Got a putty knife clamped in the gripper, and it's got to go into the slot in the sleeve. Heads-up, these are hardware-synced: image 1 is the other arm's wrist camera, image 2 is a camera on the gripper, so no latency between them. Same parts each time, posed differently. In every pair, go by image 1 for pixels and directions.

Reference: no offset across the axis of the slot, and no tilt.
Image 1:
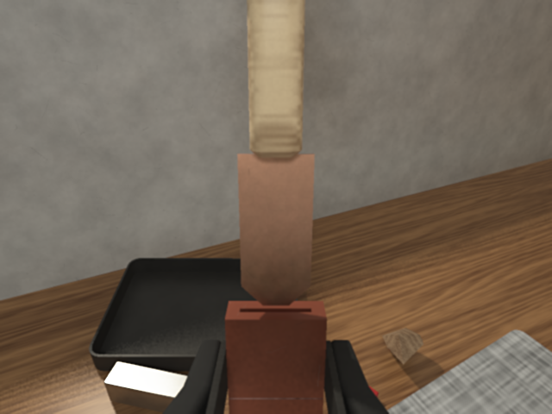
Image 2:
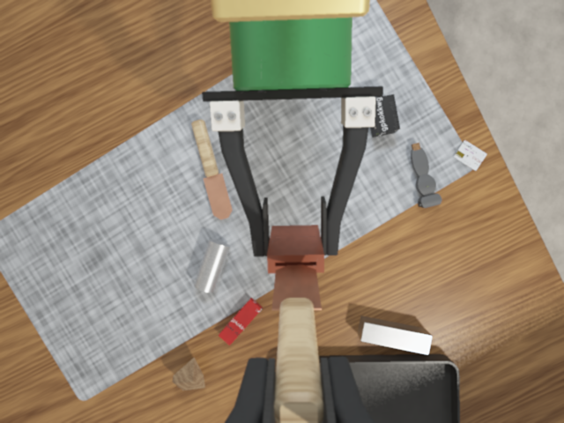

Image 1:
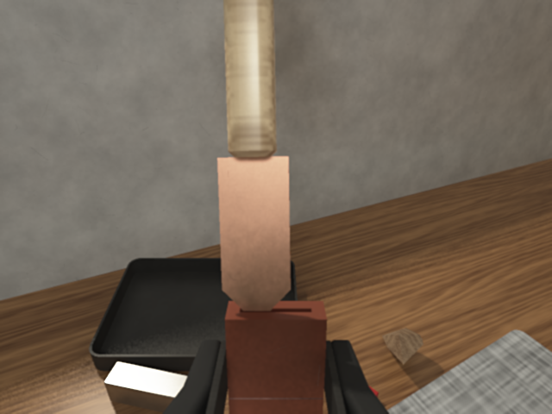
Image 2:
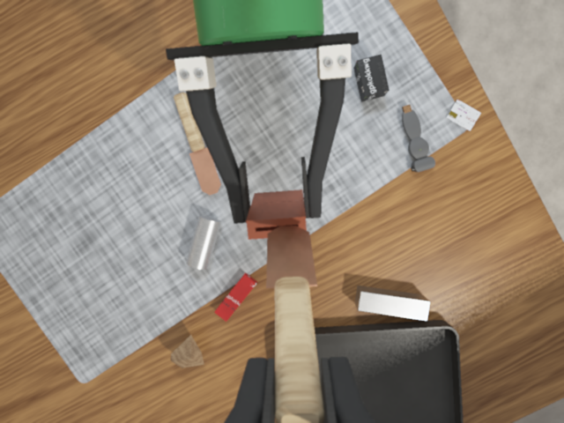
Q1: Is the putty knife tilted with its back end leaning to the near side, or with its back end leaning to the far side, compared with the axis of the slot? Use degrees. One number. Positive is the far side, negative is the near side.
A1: 12
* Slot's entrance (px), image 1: (275, 310)
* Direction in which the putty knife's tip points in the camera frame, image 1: [0.02, 0.99, 0.11]
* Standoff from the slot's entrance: 0 mm
